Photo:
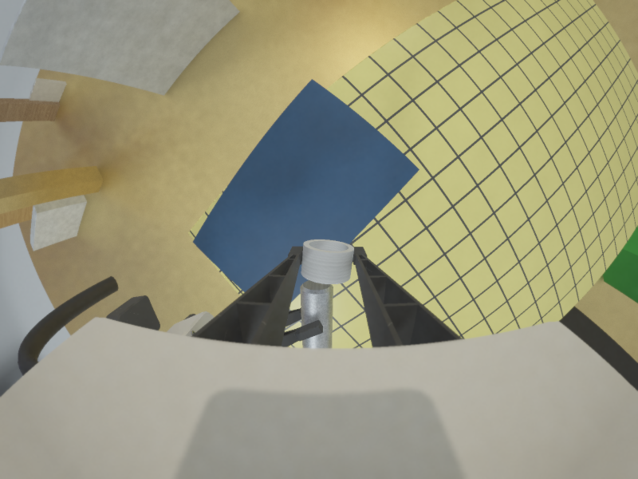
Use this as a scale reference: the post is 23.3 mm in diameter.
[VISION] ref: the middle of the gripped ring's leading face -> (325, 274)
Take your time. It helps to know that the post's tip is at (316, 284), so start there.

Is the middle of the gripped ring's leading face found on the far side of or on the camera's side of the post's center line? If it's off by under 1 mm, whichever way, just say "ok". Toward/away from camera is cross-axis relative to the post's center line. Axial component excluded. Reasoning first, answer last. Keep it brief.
Leading end at (325, 274), post at (316, 284)
Gap along the axis ≈ 11.6 mm
Pushed straight on, it lands at (325, 291)
Its miss has a component of 6.5 px towards the camera
Scale that way ≈ 0.6 px/mm
Offset = 6.5 / 0.6 = 10.8 mm
Answer: camera's side
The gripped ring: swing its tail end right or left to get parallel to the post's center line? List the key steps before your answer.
Leading end at (325, 274)
10 mm back along its center line: (327, 260)
If it were straight, that would be at (325, 259)
The difference has a component of 1.5 px right
At about 1.58 px/mm, that's 1.5 / 1.58 = 0.9 mm
Its tail end leans asin(0.9 / 10) = 5° that way, so its leading end points left
Answer: left
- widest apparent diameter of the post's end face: 27 px
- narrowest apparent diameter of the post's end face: 11 px
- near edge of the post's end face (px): (316, 290)
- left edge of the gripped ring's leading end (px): (301, 272)
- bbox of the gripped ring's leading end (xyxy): [301, 266, 350, 284]
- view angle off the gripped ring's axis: 69°
